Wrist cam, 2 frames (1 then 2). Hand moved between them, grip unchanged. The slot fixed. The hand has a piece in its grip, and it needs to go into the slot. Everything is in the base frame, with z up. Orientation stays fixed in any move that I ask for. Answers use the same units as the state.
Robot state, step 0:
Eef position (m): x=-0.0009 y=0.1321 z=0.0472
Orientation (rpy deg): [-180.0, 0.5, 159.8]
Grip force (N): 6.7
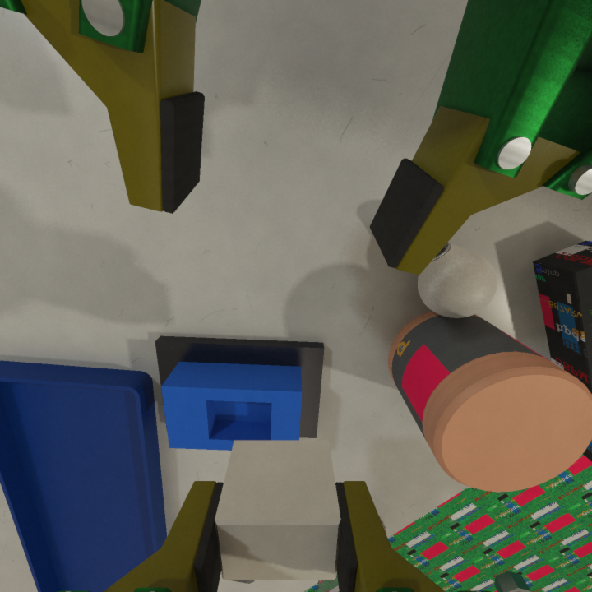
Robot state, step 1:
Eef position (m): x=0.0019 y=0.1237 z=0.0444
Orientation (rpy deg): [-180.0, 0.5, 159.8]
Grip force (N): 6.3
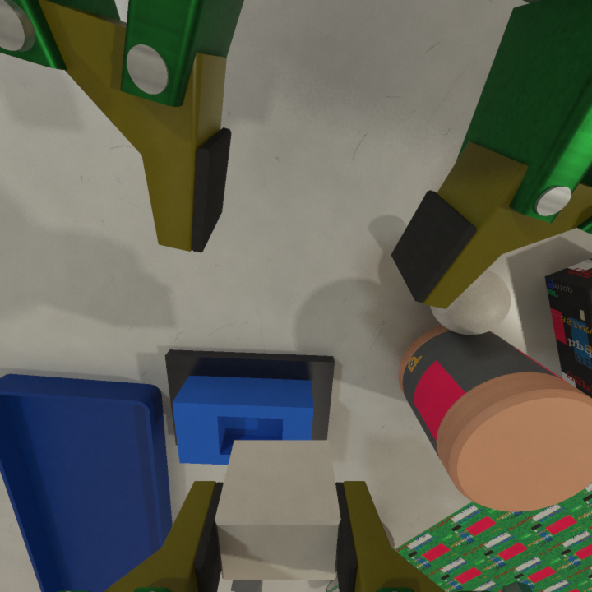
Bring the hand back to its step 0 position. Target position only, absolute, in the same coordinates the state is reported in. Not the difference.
x=-0.0009 y=0.1321 z=0.0472
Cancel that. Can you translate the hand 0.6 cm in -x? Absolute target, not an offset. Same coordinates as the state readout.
x=-0.0041 y=0.1237 z=0.0444
